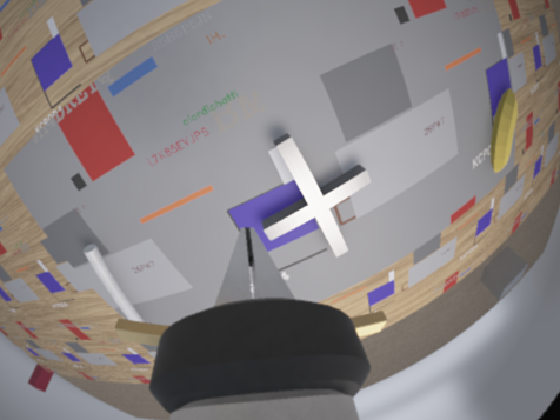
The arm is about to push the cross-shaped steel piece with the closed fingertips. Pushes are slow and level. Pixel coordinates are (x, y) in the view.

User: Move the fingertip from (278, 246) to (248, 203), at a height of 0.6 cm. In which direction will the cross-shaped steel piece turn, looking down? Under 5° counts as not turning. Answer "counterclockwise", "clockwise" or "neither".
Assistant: clockwise
